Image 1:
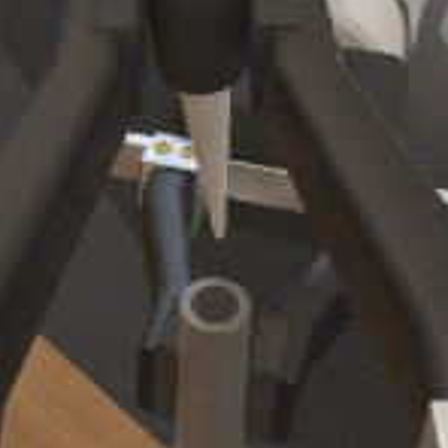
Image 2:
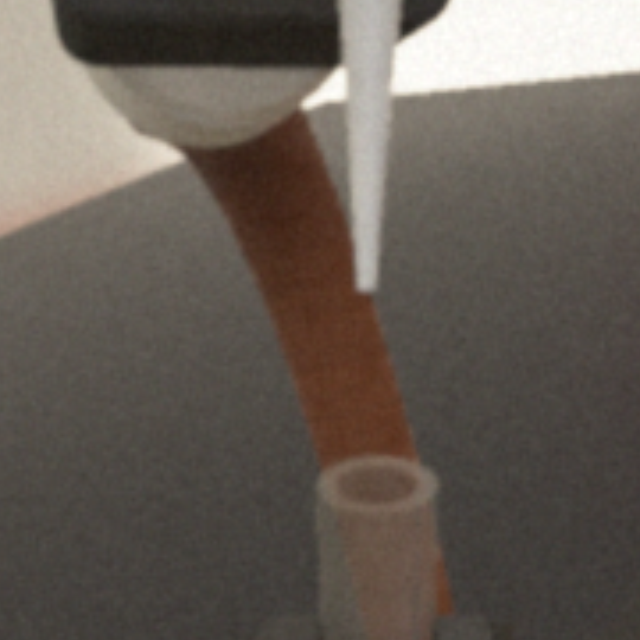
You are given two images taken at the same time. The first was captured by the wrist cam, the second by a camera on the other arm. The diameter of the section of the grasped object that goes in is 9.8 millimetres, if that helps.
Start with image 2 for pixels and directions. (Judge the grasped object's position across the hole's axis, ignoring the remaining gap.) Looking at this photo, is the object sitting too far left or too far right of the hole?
It's sitting too far left.
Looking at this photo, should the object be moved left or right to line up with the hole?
It should be moved right.
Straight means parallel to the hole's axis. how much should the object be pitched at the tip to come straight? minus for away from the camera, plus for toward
-18°
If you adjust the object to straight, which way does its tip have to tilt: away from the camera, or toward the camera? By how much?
Away from the camera, 18 degrees
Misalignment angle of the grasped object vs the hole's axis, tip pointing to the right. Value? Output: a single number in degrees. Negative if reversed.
-1
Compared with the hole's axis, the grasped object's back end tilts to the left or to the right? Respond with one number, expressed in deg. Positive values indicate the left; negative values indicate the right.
-1
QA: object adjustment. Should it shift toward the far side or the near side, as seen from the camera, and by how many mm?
Near side, 4.8 mm
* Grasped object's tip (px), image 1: [219, 234]
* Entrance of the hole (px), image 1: [215, 304]
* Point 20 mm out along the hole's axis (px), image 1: [218, 228]
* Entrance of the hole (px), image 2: [377, 484]
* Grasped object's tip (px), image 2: [366, 290]
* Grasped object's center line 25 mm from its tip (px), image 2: [369, 57]
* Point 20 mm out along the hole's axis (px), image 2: [376, 328]
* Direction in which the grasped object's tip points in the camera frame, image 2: [-0.02, 0.97, 0.25]
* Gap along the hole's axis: 22.9 mm
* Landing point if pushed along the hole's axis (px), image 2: [368, 466]
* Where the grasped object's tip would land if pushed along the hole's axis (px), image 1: [215, 323]
